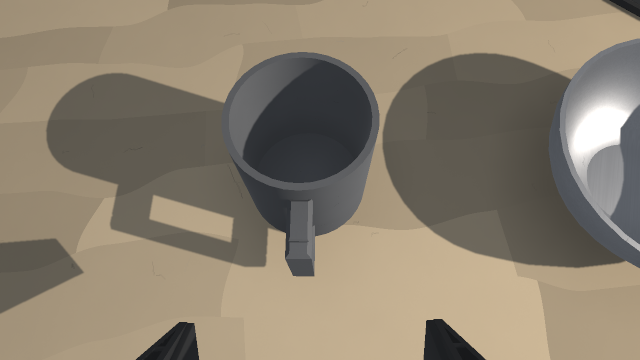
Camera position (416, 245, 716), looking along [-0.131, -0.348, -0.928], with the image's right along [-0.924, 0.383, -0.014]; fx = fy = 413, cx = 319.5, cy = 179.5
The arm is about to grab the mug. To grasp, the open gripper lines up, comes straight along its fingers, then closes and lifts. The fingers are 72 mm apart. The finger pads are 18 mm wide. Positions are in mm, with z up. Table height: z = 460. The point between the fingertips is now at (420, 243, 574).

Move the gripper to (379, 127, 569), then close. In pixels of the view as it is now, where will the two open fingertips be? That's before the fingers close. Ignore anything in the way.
(217, 46) and (381, 43)

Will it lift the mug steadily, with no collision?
No.

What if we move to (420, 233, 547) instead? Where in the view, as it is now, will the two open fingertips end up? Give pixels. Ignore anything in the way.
(211, 320) and (396, 318)

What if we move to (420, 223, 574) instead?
(181, 286) and (396, 284)

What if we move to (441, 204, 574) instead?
(109, 258) and (318, 256)

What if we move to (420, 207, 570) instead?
(173, 247) and (375, 244)

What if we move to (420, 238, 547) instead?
(214, 332) and (402, 330)

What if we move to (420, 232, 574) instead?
(189, 314) and (409, 311)

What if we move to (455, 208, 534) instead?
(125, 297) and (293, 295)
